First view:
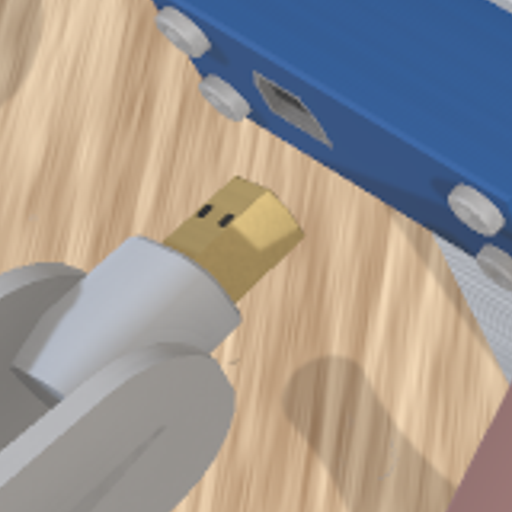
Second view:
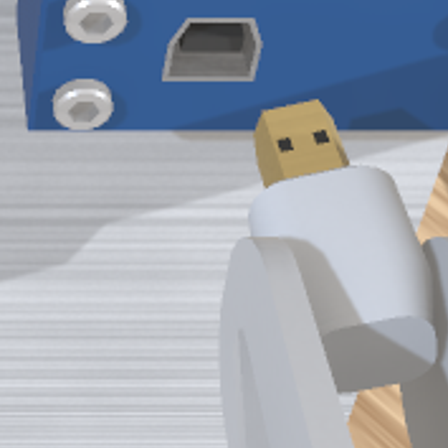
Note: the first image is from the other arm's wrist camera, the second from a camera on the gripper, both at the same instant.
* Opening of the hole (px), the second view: (214, 49)

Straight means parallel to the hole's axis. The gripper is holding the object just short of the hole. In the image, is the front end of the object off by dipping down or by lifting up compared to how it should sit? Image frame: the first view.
down

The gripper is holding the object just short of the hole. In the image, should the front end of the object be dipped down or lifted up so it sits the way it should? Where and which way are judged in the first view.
up

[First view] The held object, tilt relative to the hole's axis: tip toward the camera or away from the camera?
Away

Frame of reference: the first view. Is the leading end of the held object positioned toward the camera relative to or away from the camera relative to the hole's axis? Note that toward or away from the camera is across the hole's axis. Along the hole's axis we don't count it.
Toward

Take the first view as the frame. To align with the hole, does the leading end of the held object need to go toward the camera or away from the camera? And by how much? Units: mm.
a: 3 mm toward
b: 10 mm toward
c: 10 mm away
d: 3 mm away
d
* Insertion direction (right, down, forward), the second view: [0.00, -0.72, 0.70]
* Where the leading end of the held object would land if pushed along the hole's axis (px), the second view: (274, 56)
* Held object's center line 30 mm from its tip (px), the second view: (371, 351)
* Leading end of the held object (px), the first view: (268, 203)
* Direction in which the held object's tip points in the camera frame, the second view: [-0.04, -0.65, 0.76]
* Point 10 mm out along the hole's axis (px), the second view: (228, 117)
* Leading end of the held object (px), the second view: (292, 130)
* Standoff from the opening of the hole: 11 mm
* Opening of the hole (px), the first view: (289, 107)

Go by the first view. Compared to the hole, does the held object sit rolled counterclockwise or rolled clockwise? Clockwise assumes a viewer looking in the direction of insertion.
Counterclockwise

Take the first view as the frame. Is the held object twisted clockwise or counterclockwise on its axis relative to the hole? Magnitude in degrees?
Counterclockwise, 14°
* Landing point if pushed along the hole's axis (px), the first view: (334, 138)
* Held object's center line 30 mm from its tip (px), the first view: (59, 398)

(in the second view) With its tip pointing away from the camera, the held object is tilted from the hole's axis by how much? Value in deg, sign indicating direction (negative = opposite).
5

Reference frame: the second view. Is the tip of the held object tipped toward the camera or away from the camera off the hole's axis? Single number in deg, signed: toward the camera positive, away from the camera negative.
-5

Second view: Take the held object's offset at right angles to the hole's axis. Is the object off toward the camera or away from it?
away

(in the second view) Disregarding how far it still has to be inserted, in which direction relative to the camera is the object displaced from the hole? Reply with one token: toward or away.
away
